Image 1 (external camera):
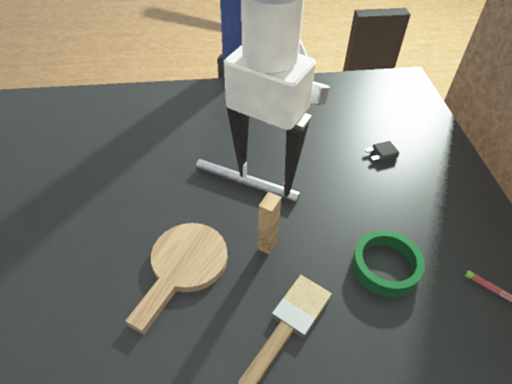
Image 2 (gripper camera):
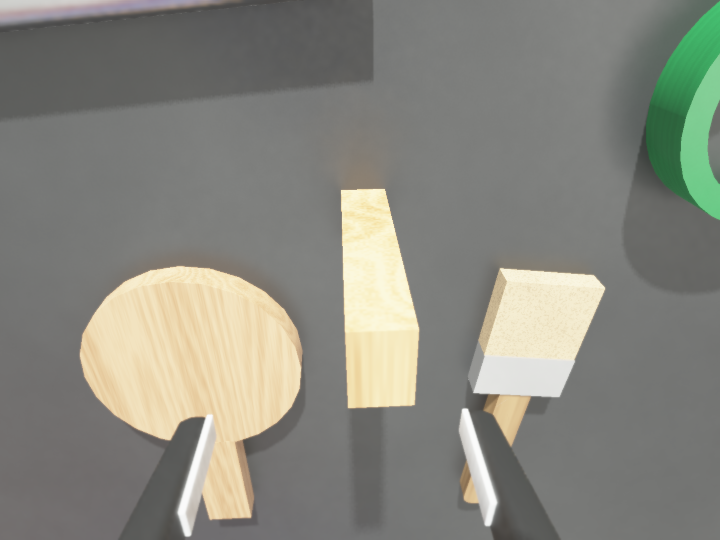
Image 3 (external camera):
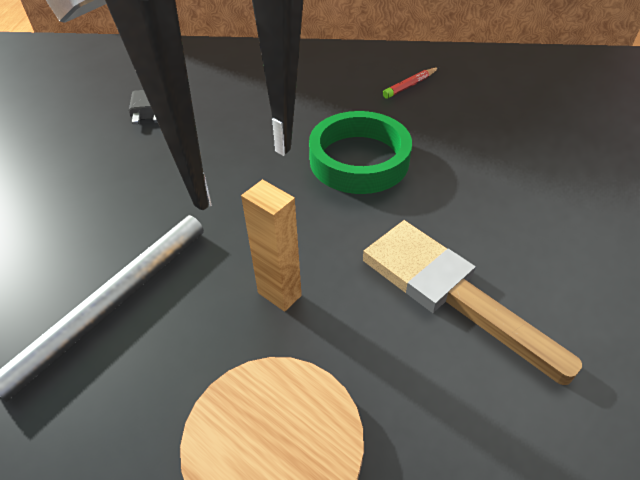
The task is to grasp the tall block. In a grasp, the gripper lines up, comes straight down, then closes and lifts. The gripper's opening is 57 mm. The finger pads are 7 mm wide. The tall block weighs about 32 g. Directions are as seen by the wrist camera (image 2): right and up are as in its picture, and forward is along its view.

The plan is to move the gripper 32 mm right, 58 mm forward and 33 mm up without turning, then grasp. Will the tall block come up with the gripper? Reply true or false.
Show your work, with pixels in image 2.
Open fingertips: [357, 276] and [517, 275]
Their height above the table: 57 mm
Way in: a finger hits the tall block at [362, 369].
Answer: false

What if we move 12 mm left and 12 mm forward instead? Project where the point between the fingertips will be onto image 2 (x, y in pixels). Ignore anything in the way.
[293, 407]

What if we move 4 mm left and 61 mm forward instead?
[335, 368]
